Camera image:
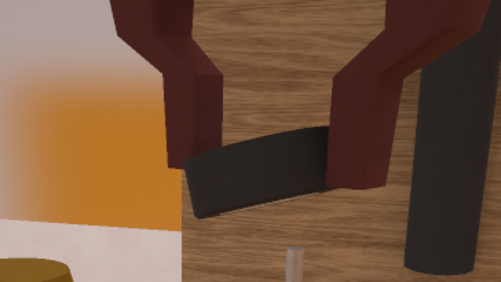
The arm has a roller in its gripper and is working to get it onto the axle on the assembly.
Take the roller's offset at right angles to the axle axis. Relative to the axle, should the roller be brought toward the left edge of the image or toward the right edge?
It should be brought toward the right edge.
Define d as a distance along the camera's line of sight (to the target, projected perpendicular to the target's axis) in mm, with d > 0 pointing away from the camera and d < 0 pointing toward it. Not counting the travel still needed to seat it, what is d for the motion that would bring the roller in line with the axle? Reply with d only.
-12.5
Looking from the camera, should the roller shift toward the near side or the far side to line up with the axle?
Near side
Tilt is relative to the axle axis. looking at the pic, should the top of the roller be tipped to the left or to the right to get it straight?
right
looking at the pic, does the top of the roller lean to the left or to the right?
left
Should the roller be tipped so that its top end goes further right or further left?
right
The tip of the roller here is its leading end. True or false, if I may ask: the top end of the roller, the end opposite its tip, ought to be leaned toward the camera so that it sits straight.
True
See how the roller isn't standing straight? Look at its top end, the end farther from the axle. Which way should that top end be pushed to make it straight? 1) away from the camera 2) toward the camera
2
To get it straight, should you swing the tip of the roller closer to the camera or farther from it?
farther
